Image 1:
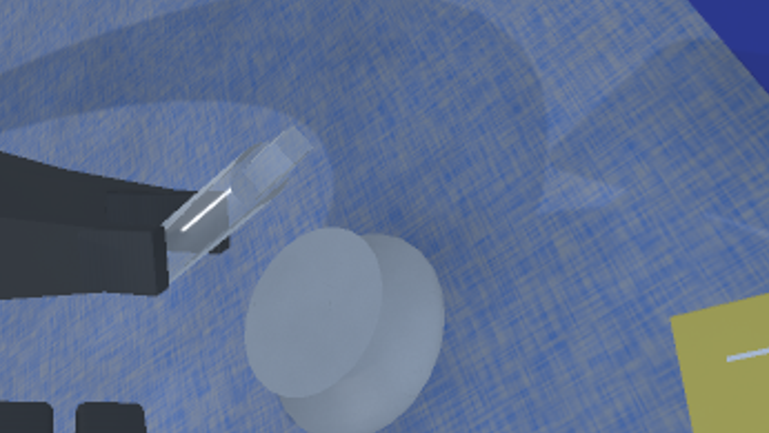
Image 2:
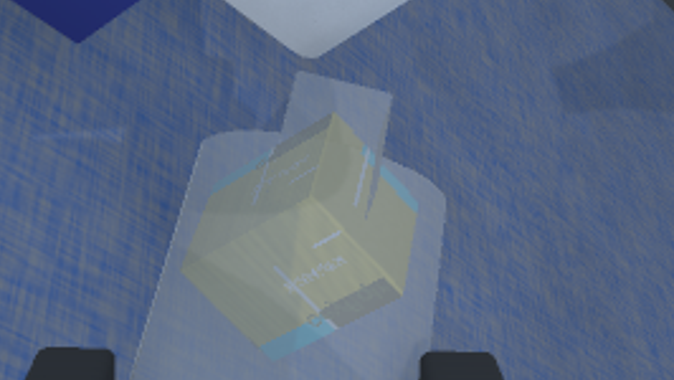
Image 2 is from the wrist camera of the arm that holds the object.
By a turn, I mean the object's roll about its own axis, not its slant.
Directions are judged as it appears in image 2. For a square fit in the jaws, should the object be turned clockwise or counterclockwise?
Counterclockwise
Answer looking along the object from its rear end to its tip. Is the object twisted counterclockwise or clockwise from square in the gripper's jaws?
Clockwise
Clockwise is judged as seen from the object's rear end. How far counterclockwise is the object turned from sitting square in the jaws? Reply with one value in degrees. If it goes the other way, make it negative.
-8
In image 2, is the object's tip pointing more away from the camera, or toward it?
Away
